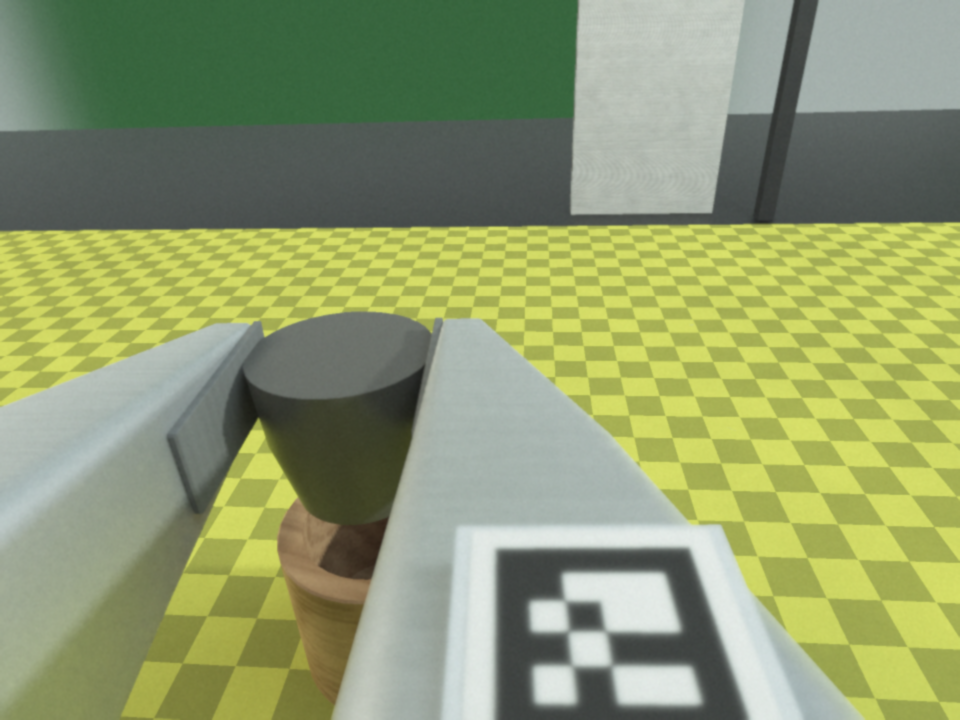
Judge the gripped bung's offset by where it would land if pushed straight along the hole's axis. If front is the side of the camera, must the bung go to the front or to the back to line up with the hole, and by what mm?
To the back, 2.3 mm.

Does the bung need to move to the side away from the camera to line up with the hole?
Yes

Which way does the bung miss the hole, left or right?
left

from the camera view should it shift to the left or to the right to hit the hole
to the right

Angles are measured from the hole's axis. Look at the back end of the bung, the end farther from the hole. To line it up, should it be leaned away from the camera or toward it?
Toward it
